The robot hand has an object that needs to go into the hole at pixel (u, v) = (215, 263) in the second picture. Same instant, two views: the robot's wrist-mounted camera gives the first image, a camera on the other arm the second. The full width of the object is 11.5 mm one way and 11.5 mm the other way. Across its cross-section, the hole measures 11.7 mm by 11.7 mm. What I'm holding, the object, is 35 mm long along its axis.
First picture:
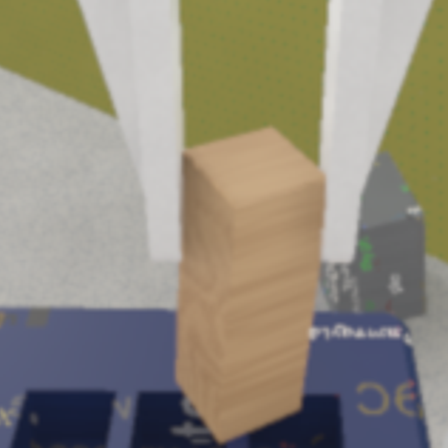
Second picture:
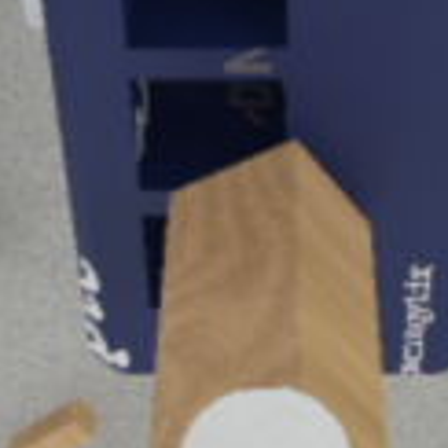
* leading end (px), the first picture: (237, 396)
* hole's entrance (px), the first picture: (296, 428)
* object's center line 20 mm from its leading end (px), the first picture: (246, 274)
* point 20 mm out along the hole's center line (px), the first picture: (303, 306)
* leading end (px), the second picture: (271, 206)
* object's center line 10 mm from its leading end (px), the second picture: (271, 311)
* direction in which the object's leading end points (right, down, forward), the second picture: [0.00, -0.64, 0.77]
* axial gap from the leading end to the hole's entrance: 1 mm
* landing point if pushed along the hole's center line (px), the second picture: (271, 201)
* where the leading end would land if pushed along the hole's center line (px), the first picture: (237, 399)
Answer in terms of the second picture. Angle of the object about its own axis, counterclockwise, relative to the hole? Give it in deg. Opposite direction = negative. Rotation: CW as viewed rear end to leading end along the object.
32
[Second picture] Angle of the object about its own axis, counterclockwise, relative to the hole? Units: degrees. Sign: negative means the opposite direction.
32
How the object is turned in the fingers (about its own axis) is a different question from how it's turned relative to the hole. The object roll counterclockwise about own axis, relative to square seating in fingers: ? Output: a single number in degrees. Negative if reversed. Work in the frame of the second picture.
31
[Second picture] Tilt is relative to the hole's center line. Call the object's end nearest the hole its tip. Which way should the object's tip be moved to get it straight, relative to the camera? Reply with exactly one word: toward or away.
away
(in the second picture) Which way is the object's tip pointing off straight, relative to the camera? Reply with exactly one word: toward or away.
toward
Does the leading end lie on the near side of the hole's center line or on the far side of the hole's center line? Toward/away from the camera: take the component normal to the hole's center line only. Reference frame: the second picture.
near side
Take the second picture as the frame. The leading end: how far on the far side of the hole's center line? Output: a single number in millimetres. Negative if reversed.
-8
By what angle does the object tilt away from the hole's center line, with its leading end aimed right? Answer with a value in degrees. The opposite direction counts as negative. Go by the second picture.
0
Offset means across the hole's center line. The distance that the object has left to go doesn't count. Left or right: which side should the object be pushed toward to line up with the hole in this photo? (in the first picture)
right
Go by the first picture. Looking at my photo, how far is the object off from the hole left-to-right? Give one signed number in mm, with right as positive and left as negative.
-8 mm
